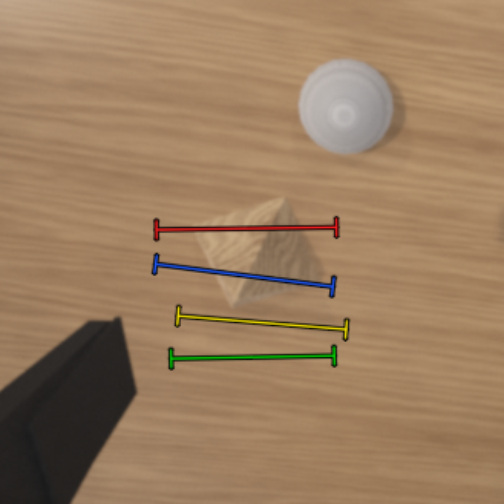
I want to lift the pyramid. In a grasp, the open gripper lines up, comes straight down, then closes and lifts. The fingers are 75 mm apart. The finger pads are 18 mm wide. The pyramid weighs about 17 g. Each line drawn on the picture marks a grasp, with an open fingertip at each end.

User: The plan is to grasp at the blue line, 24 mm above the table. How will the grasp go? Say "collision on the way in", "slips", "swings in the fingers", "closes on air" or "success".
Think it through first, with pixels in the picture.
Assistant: Open fingertips: [155, 264] and [332, 286]
Way in: clear.
The fingers overlap it by 15 mm from their tips.
They meet a corner or a slope.
That's too steep for friction to hold.
Answer: slips
